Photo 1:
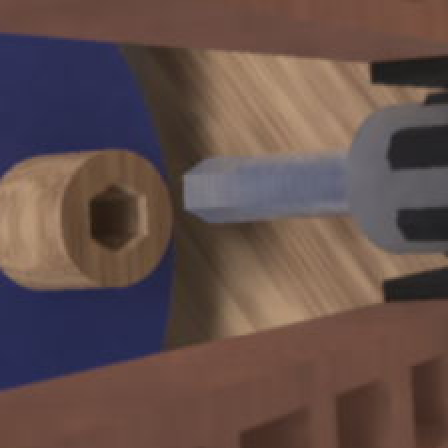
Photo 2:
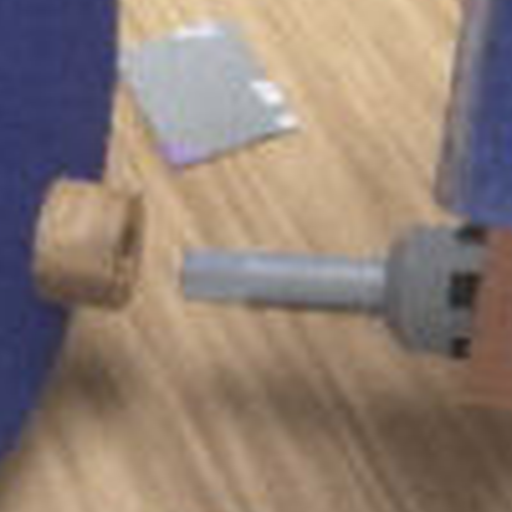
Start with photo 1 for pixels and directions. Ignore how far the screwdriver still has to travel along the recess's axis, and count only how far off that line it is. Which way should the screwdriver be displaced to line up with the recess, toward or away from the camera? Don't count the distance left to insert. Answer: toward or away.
toward
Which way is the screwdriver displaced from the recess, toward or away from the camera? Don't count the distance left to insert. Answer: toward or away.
away
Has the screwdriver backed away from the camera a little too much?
Yes
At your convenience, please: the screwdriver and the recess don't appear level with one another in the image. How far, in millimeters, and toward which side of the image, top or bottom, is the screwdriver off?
Toward the top, 2.8 mm
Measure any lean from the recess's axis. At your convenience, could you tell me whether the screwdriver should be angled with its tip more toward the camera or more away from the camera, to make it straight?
Toward
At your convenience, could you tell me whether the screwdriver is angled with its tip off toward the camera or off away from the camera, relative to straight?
Away
